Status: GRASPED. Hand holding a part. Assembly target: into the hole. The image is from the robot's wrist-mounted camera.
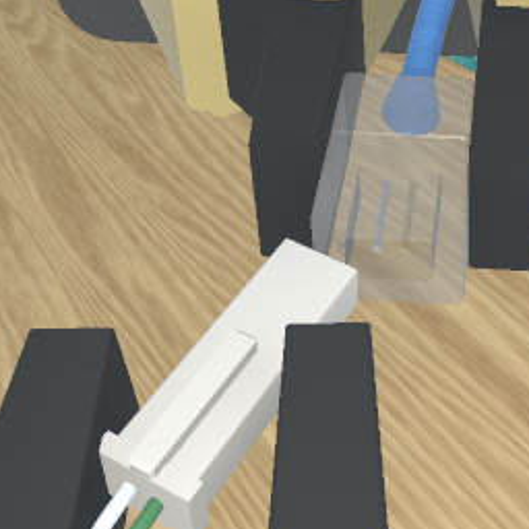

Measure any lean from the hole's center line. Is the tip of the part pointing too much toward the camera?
Yes
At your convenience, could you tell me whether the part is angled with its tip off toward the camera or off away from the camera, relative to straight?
Toward
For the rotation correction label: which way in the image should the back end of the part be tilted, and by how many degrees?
Right, 23°
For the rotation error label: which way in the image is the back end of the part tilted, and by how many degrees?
Left, 23°
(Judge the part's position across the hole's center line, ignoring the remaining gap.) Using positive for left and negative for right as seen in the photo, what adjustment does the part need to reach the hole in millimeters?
-7 mm
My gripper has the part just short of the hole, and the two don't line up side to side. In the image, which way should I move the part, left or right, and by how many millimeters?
Right, 7 mm
